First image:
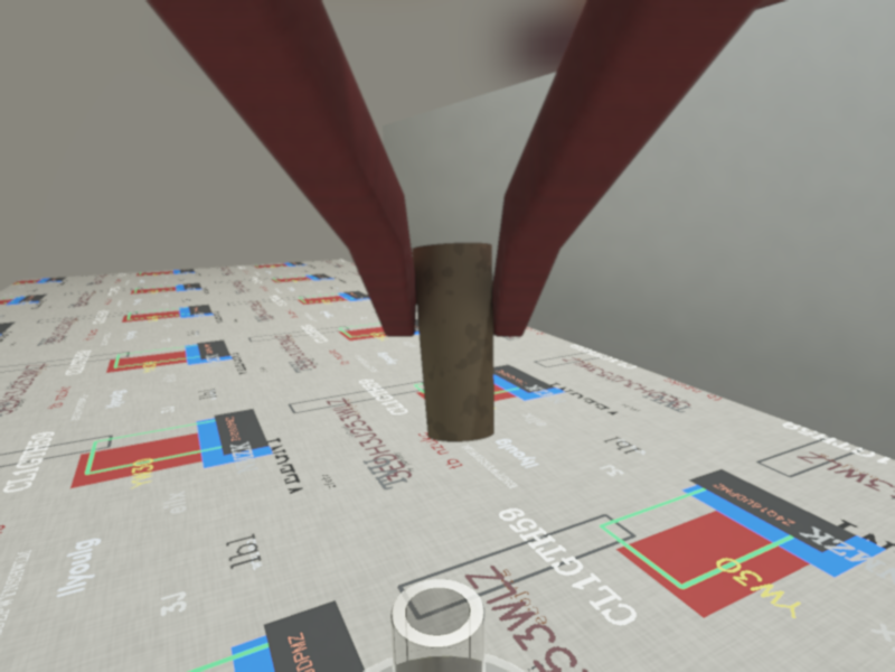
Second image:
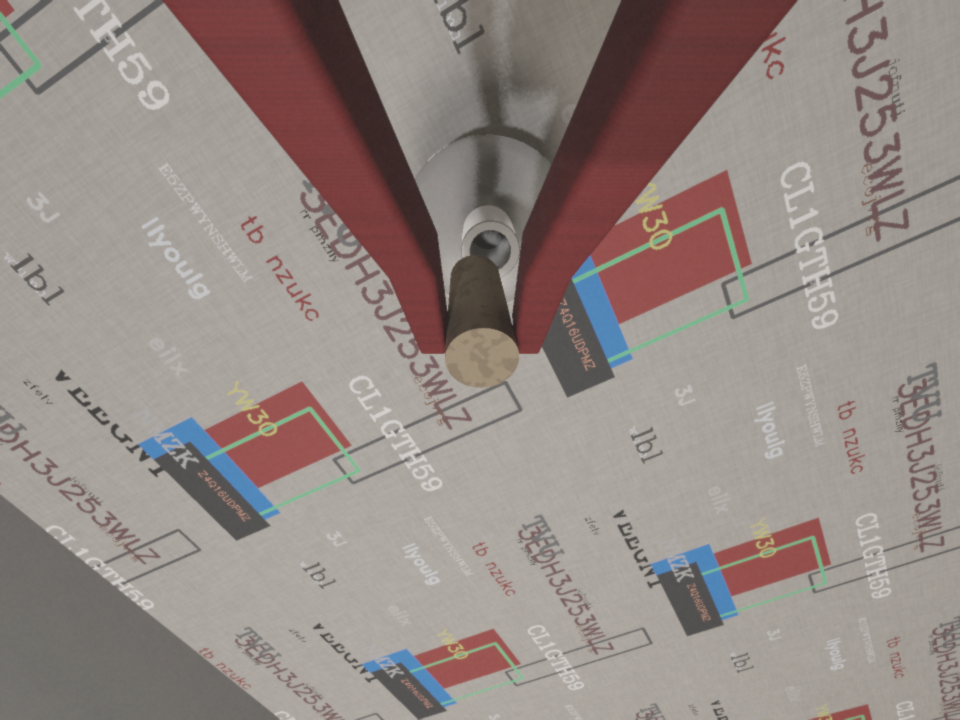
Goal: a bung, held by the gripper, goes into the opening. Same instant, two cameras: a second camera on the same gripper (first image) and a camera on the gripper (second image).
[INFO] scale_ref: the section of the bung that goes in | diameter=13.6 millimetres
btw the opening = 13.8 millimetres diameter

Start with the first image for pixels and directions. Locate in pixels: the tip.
(461, 433)
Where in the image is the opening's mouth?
(437, 610)
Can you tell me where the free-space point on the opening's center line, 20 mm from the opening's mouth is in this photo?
(436, 526)
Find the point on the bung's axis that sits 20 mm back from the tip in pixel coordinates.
(455, 325)
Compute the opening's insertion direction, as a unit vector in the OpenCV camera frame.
[0.01, 0.96, 0.27]
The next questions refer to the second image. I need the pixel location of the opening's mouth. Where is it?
(490, 251)
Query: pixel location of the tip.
(475, 277)
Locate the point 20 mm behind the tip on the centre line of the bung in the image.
(478, 320)
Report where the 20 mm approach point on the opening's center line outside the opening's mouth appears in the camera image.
(492, 266)
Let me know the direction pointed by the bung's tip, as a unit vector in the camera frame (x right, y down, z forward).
[-0.05, -0.60, 0.80]
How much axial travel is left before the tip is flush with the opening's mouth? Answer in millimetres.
41 mm
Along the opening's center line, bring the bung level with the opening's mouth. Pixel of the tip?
(475, 243)
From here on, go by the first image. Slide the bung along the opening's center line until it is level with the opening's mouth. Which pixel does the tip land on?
(462, 619)
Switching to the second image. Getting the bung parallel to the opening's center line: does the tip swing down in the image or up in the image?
down
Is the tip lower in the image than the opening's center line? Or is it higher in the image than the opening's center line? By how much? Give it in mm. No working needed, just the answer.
3 mm higher
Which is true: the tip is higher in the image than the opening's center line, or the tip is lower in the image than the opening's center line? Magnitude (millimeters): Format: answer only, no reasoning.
3 mm higher
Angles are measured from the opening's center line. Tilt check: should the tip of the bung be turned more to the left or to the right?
right
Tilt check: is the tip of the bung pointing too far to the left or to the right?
left
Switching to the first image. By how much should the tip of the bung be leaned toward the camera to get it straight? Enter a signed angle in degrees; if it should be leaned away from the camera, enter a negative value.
-11.3°
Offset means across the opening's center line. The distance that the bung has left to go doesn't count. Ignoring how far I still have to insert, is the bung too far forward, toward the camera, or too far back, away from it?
It's too far forward.
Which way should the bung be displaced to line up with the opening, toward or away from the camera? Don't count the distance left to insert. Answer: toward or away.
away
